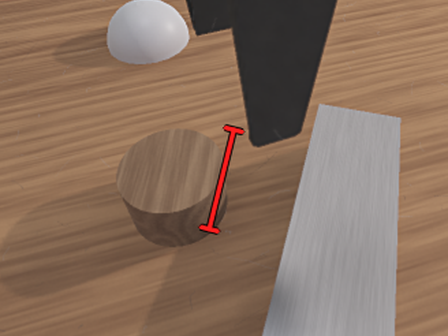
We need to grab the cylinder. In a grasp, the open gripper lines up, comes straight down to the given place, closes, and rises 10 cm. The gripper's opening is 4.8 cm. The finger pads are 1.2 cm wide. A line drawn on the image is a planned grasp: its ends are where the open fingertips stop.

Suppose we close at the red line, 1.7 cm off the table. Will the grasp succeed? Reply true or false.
false
